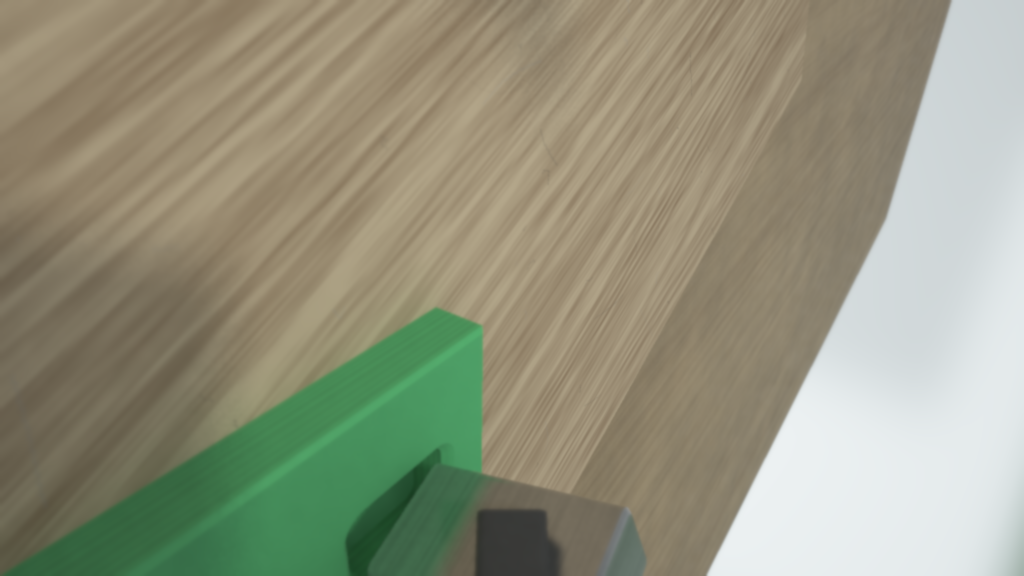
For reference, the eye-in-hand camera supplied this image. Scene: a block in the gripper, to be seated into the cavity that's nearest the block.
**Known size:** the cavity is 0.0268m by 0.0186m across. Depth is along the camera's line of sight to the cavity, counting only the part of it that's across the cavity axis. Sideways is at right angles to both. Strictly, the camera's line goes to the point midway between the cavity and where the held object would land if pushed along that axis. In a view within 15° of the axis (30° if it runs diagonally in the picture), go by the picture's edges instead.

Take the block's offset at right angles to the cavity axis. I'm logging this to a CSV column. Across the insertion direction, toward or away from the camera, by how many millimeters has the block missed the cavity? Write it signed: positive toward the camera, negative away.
4.8
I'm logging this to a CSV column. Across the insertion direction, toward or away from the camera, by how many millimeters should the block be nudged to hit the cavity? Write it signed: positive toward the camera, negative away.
-4.8
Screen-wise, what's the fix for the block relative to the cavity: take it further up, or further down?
Take it further up on the screen.
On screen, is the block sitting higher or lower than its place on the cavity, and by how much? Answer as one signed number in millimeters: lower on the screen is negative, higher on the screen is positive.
-1.5 mm
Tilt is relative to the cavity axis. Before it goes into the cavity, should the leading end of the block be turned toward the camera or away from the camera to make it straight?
toward
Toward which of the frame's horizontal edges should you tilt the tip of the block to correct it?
Toward the top edge
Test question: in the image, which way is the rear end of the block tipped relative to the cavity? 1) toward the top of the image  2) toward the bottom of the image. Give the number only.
1
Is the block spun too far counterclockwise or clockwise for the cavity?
Counterclockwise
